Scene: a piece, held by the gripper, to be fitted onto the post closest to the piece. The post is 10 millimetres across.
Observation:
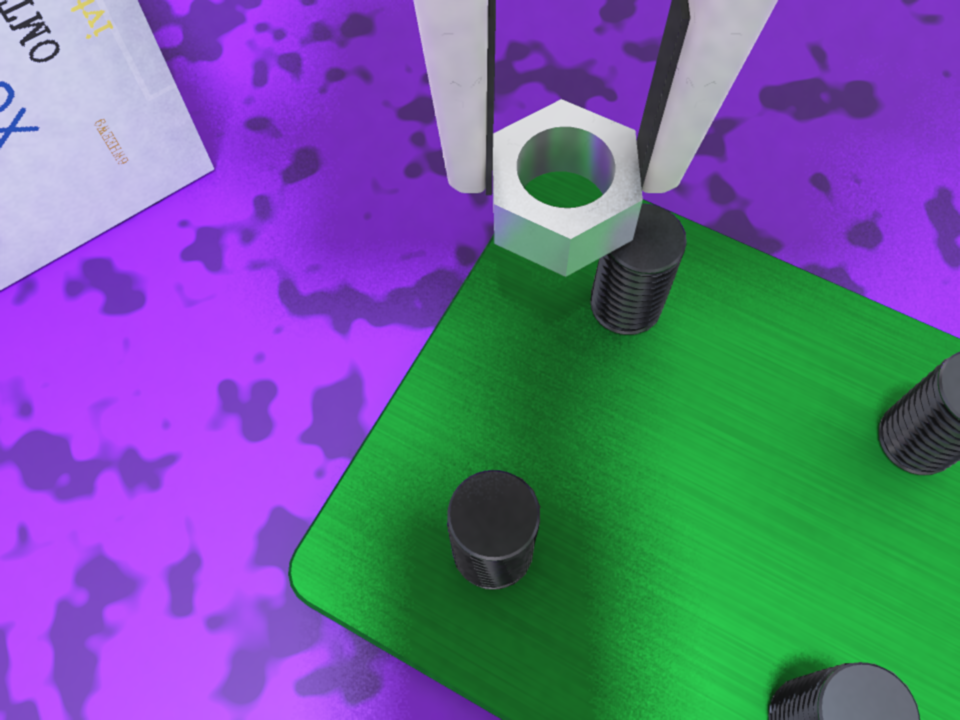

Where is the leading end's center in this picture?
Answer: [561, 209]

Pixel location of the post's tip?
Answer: [646, 236]

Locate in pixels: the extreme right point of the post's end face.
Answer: [686, 244]

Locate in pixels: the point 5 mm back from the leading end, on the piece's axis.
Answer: [563, 185]

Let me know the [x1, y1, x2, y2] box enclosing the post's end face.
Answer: [605, 202, 686, 271]

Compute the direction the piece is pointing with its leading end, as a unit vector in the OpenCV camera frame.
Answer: [0.02, 0.41, 0.91]

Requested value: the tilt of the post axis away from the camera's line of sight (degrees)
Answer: 33

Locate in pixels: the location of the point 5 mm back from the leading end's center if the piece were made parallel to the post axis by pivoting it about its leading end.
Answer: [564, 184]

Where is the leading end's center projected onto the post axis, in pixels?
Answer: [648, 229]

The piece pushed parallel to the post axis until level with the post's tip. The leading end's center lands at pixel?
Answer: [560, 216]

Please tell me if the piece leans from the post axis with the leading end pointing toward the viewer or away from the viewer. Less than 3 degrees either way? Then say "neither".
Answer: neither
